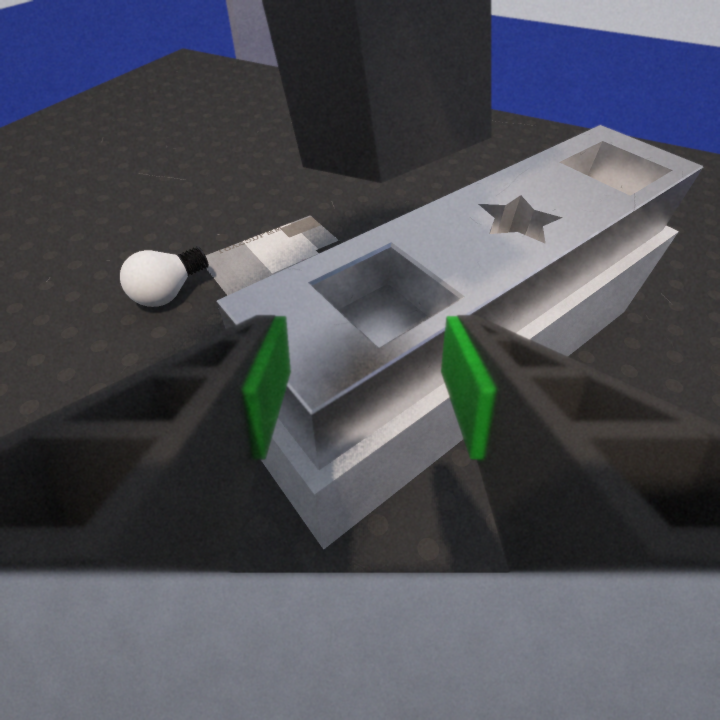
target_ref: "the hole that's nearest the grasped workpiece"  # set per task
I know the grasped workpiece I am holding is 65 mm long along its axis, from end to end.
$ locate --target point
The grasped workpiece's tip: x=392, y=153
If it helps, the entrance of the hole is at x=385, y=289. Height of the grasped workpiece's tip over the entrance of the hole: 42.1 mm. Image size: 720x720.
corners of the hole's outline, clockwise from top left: x=312, y=282, x=391, y=244, x=460, y=296, x=379, y=345
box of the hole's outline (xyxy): [312, 244, 460, 345]
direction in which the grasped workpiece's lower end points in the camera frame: [0.18, 0.78, 0.60]
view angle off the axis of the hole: 48 degrees
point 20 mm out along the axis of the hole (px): x=390, y=235
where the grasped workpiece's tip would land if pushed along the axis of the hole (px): x=382, y=284
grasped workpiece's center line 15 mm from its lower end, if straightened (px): x=397, y=84
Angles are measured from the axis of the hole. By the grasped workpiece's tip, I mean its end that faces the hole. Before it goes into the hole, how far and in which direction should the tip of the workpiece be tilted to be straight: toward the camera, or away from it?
12° away from the camera
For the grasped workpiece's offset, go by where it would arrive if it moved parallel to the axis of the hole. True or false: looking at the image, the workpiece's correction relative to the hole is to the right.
True
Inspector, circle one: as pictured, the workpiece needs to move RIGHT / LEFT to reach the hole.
Right
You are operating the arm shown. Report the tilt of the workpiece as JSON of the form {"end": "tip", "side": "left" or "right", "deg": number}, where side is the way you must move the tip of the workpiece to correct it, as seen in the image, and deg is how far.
{"end": "tip", "side": "left", "deg": 12}
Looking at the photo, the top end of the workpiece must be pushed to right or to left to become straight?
right
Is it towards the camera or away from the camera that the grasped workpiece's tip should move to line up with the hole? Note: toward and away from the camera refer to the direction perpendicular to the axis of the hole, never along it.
towards
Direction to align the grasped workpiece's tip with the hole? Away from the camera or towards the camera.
towards
